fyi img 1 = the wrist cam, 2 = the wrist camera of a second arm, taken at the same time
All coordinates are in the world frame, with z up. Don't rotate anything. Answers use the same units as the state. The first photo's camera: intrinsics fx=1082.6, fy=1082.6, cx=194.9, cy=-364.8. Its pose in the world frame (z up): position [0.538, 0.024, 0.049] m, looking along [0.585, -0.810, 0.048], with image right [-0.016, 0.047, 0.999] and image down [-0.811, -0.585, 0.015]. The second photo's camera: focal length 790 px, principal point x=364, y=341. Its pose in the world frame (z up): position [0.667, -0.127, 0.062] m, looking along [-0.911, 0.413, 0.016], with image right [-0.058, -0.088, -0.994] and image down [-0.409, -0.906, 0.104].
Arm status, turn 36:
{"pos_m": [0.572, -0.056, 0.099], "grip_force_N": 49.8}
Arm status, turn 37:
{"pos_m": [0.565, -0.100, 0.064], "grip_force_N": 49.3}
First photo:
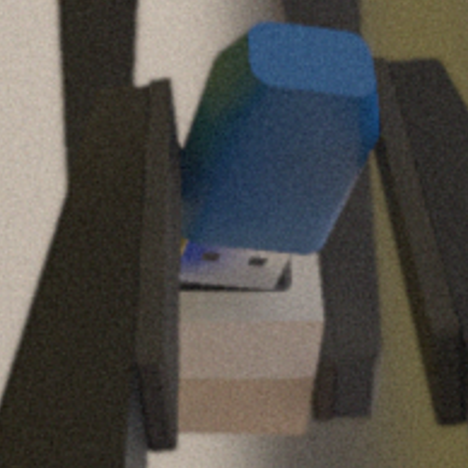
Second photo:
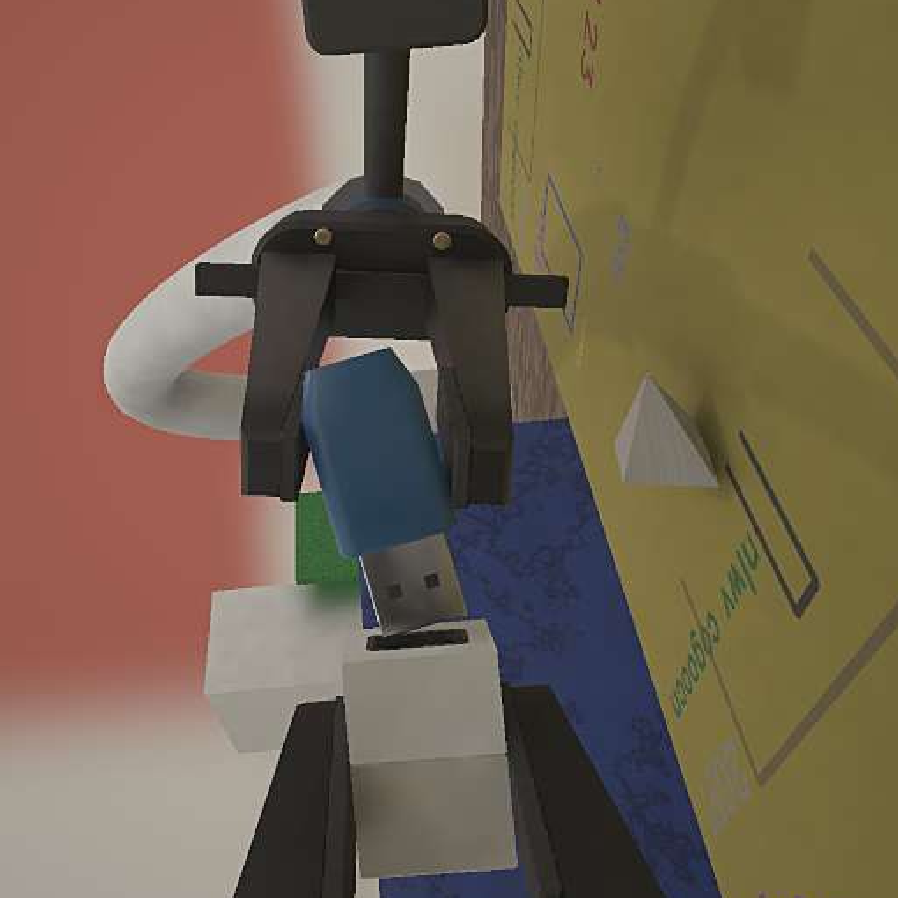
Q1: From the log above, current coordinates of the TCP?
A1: [0.565, -0.100, 0.064]

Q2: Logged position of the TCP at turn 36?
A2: [0.572, -0.056, 0.099]

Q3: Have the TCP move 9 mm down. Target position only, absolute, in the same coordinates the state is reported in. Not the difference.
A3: [0.565, -0.100, 0.055]

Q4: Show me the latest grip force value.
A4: 49.3 N
